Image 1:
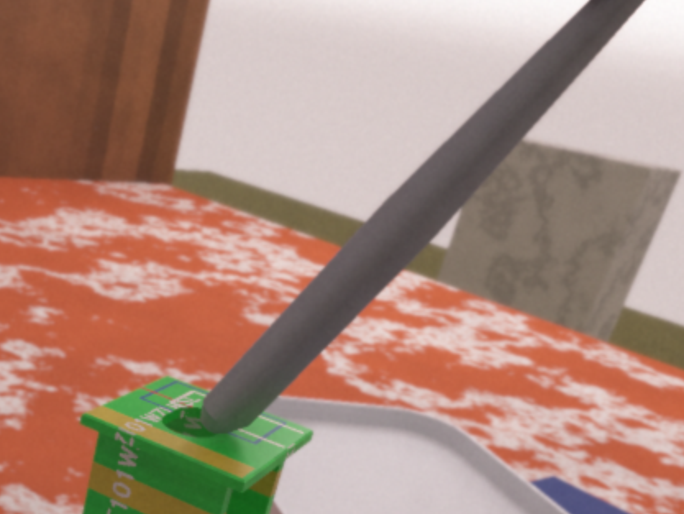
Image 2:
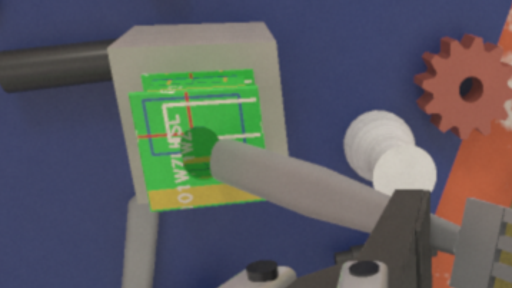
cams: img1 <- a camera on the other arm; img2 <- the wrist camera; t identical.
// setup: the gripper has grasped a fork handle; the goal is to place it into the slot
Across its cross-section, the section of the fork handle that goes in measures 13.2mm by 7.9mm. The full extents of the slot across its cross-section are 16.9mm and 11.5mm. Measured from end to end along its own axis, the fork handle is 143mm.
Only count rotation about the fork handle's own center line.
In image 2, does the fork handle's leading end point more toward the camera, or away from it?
away

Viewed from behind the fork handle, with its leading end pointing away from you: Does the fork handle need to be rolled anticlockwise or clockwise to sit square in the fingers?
anticlockwise

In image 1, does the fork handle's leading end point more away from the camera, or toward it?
away

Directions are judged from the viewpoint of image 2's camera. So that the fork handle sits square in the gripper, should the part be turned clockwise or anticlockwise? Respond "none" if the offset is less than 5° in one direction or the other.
anticlockwise

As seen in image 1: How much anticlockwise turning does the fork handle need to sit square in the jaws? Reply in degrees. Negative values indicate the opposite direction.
16
